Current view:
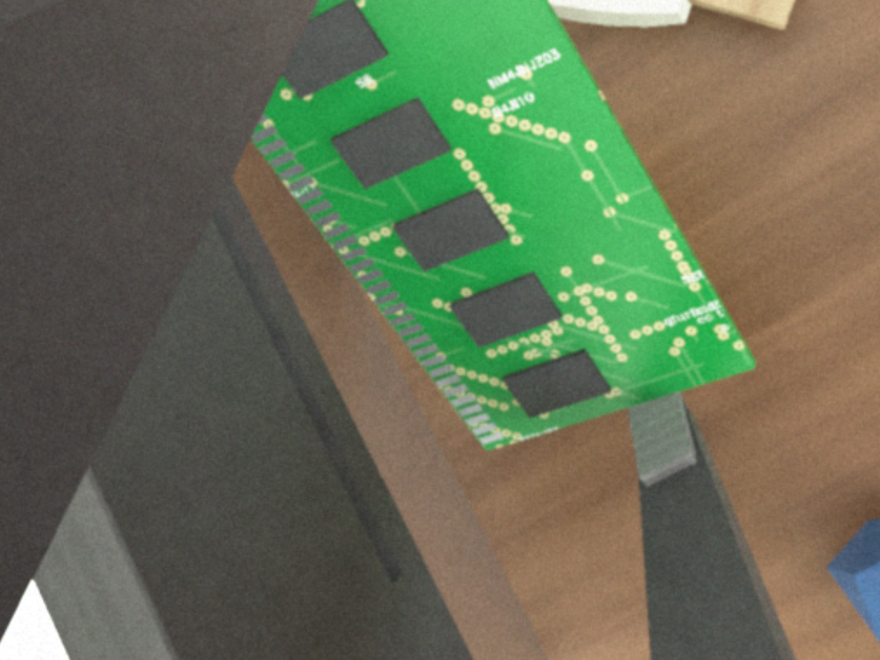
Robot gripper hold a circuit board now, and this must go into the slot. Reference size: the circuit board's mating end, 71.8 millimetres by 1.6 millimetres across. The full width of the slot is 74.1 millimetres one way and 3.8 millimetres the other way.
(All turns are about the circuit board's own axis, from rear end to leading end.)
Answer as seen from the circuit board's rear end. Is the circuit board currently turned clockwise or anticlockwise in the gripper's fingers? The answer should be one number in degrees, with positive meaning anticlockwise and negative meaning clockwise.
3
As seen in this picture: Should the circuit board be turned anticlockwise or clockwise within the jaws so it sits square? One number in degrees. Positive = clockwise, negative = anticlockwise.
3
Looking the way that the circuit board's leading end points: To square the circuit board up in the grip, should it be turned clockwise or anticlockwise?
clockwise
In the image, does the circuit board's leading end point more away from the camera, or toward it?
away
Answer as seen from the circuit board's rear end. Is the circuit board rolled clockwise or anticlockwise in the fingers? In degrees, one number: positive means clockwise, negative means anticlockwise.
-3
